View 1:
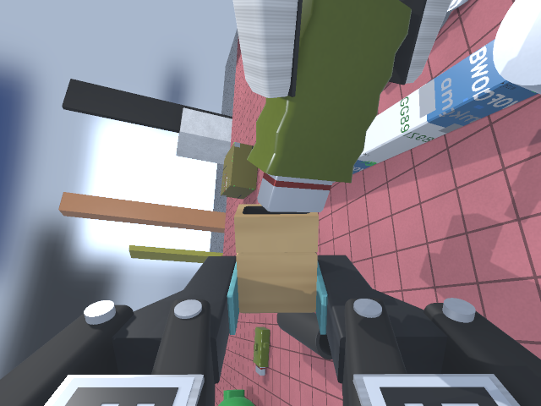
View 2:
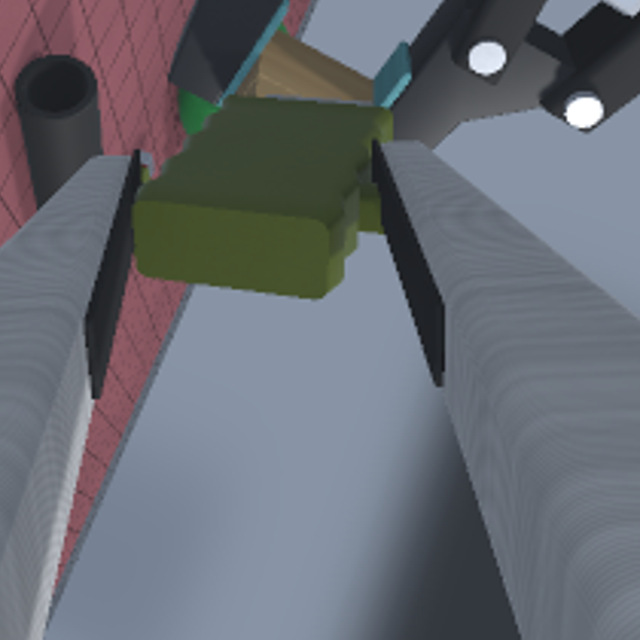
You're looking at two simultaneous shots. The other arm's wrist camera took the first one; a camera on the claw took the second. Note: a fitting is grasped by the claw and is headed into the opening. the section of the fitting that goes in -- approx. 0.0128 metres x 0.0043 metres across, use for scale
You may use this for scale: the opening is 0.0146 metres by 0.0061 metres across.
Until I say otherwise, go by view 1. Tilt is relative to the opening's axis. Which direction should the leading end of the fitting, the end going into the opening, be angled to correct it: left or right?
right
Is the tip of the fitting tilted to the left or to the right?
The tip is tilted to the left.
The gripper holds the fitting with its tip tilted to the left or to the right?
The tip is tilted to the left.
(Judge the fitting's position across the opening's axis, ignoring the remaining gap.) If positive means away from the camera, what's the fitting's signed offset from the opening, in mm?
-10 mm
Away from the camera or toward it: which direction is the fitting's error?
Toward the camera.
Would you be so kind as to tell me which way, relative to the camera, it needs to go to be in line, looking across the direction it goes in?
Away from the camera
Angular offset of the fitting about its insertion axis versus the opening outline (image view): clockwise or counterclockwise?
counterclockwise
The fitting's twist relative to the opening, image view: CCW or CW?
CCW
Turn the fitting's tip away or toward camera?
toward
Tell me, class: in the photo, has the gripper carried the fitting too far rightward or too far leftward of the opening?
It has carried it too far rightward.
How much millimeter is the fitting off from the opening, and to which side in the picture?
3 mm to the right
